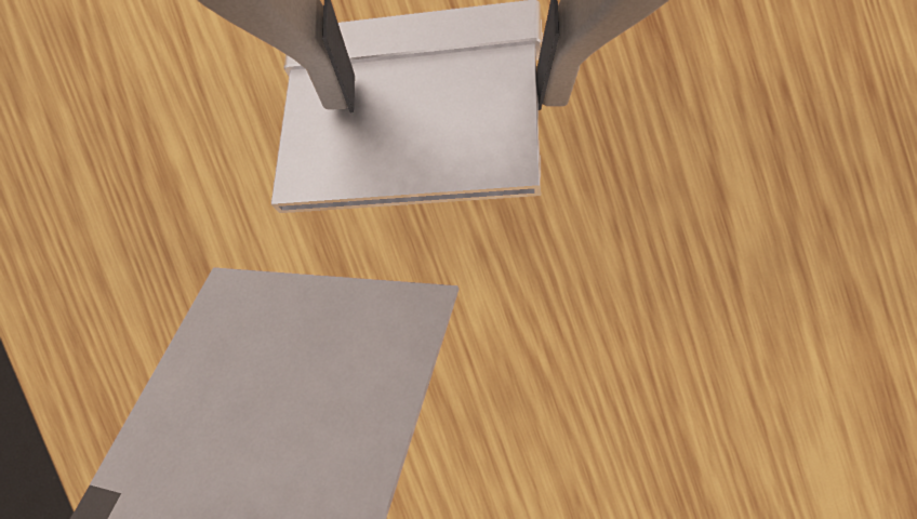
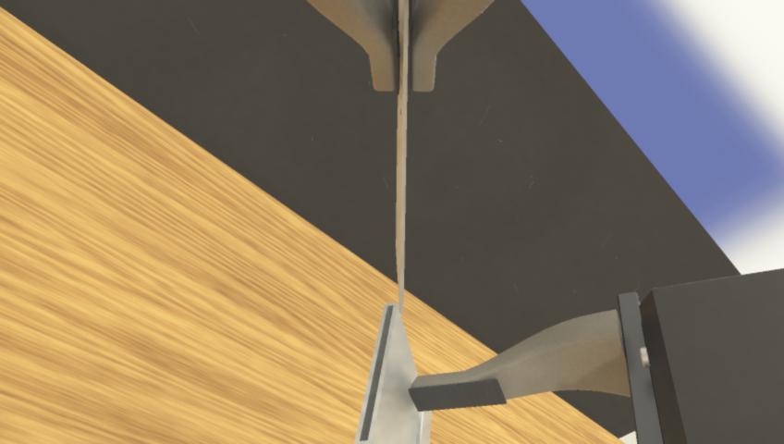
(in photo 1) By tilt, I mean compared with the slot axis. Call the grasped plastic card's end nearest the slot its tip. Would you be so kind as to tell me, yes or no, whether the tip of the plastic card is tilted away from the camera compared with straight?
Yes

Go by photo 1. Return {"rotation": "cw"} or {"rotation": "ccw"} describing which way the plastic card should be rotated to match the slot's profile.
{"rotation": "cw"}

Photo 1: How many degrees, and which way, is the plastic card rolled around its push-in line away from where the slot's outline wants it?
8° counterclockwise.

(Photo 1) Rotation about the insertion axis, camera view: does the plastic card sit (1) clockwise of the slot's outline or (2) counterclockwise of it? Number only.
2

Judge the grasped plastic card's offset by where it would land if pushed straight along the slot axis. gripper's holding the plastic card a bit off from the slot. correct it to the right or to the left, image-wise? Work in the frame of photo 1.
to the right

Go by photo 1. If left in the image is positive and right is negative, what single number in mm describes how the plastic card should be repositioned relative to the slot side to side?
-13.9 mm

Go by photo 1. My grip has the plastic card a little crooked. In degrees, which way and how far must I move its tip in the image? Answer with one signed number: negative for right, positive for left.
16°

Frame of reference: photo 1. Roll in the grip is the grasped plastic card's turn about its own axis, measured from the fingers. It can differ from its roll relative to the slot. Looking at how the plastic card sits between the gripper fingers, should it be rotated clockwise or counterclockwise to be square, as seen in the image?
Clockwise

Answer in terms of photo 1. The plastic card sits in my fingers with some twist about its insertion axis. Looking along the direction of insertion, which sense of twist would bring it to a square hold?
Clockwise

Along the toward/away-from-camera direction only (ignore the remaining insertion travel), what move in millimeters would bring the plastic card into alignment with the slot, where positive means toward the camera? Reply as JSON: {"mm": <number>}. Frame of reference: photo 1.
{"mm": -5.0}
